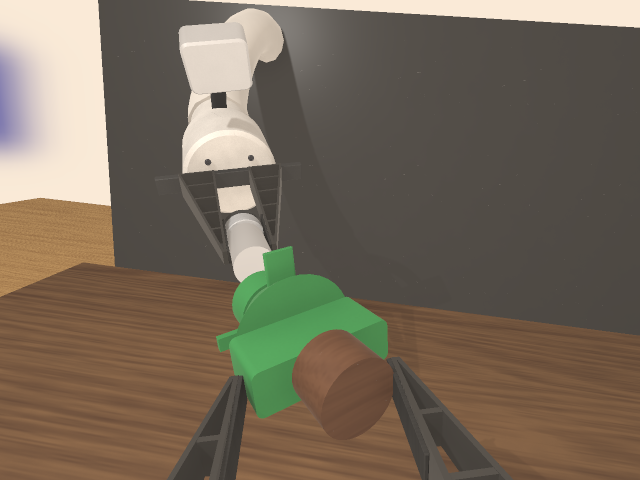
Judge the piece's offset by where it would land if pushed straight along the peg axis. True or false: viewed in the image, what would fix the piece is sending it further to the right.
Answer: True
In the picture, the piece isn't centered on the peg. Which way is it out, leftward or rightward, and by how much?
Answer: Leftward, 1.8 mm
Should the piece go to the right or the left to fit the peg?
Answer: It should go to the right.
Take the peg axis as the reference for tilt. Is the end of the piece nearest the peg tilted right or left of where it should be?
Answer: left
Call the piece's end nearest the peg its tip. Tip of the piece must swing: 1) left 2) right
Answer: 2
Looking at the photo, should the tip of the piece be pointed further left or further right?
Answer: It should be pointed further right.
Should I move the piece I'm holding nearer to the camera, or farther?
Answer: I should move it nearer.
